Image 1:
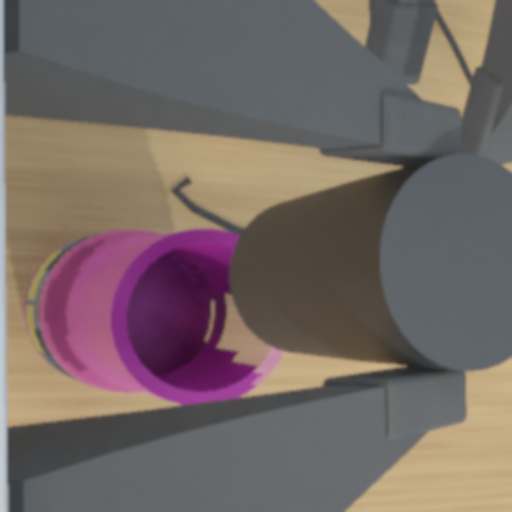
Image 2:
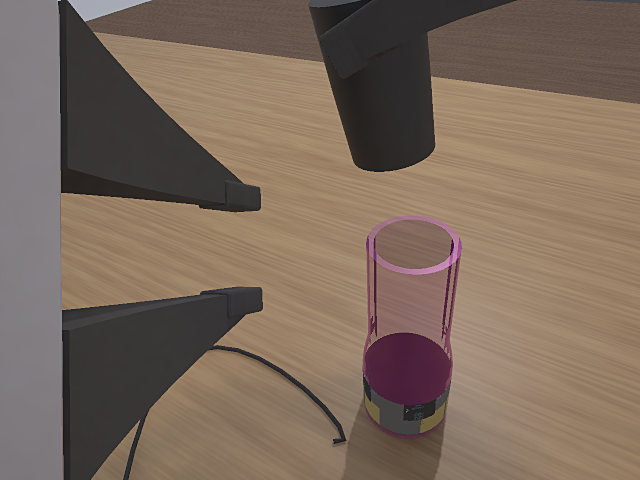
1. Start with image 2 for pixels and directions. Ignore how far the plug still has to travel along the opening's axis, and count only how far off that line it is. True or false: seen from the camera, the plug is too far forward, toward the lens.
True

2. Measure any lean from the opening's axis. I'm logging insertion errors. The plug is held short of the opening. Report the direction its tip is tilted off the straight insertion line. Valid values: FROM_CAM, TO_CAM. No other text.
TO_CAM

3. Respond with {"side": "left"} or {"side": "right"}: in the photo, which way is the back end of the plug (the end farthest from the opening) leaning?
{"side": "left"}

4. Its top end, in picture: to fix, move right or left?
right

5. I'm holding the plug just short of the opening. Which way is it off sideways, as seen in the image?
Left.

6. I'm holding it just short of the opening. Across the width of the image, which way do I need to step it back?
To the right.
